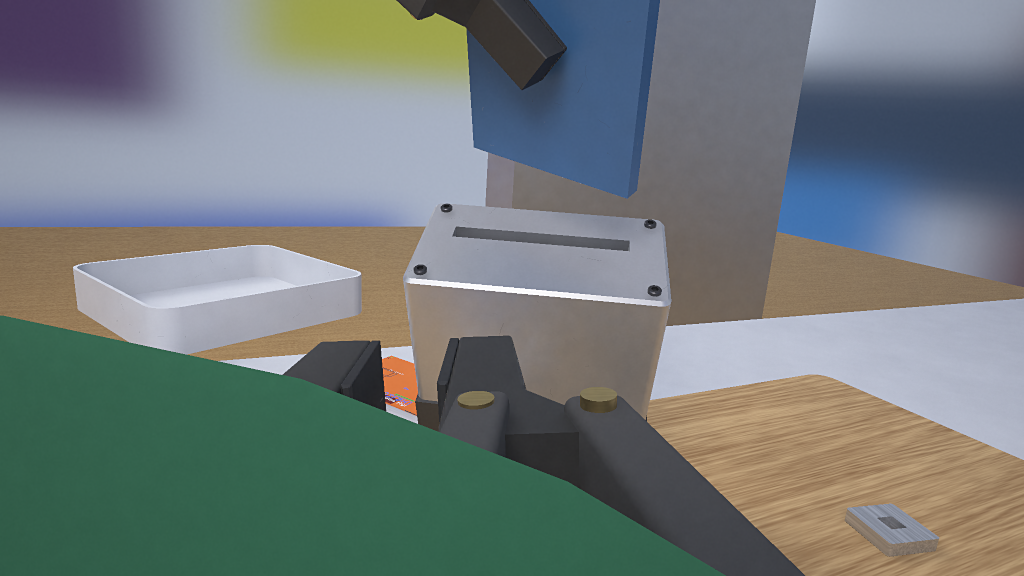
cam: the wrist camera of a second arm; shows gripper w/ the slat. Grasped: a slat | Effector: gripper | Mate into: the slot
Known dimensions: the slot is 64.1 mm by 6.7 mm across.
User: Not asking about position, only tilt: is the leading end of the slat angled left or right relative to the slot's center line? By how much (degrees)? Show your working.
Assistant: Leading end at (550, 168)
50 mm back along its center line: (553, 15)
If it were straight, that would be at (557, 15)
The difference has a component of 4.1 px left
At about 3.39 px/mm, that's 4.1 / 3.39 = 1.2 mm
Its rear end leans asin(1.2 / 50) = 1° that way, so its leading end points right
So: Right, 1°

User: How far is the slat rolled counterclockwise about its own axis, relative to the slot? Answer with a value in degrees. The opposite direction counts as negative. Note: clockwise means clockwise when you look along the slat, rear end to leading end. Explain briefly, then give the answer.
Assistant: Across its leading end, its midline runs from (479, 144) to (632, 195)
Matched to the slot, that would run from (459, 163) to (643, 172)
So it's rolled about 29° clockwise
So: -29

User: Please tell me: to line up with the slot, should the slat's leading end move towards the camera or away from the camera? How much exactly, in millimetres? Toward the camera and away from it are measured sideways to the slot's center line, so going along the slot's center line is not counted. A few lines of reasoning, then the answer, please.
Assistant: Leading end at (550, 168), slot at (540, 238)
Gap along the axis ≈ 25.0 mm
Pushed straight in, it lands at (547, 228)
Its miss has a component of 9.9 px away from the camera
Scale that way ≈ 1.52 px/mm
Offset = 9.9 / 1.52 = 6.5 mm
So: Towards, 6.5 mm
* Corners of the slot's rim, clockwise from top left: (455, 226), (629, 240), (629, 251), (452, 236)
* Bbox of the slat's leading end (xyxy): [473, 141, 636, 199]
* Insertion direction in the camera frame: [-0.01, 0.78, 0.63]
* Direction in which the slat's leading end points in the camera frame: [0.02, 0.78, 0.62]
